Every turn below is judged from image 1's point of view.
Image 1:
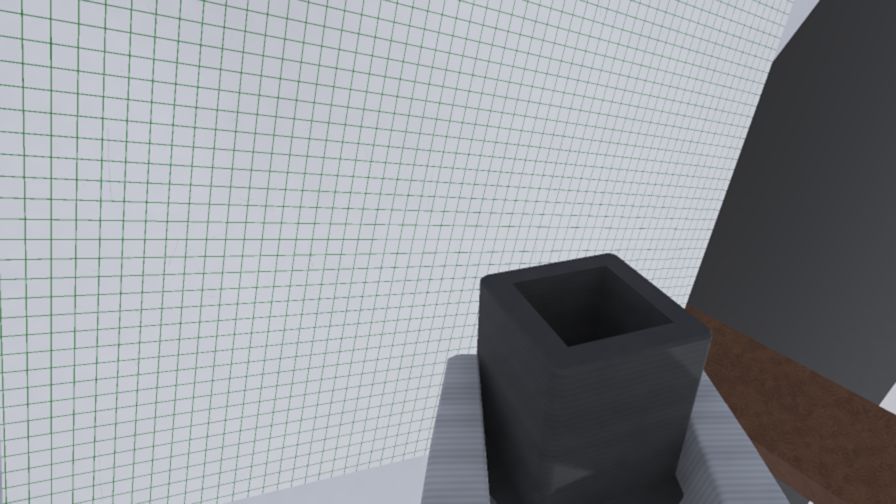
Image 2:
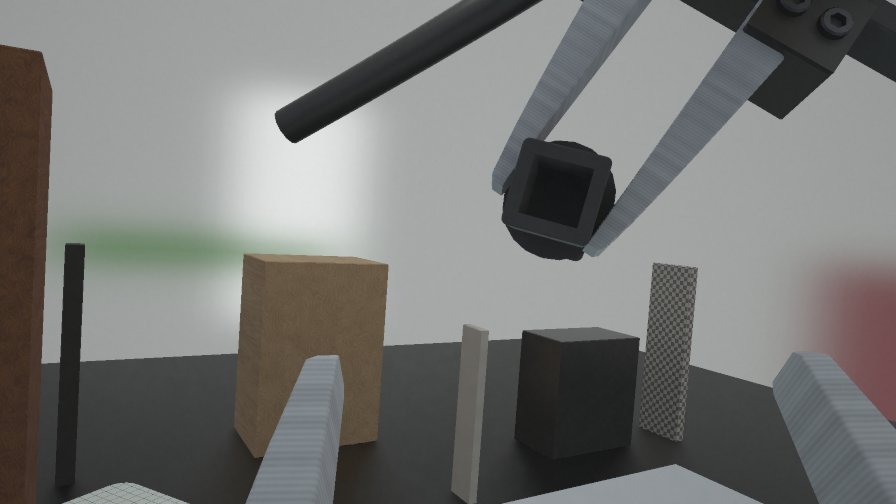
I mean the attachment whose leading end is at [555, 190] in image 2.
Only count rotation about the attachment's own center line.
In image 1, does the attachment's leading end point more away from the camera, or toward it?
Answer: toward
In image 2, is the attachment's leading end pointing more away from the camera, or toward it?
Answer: toward
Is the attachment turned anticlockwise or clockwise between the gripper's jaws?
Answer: anticlockwise
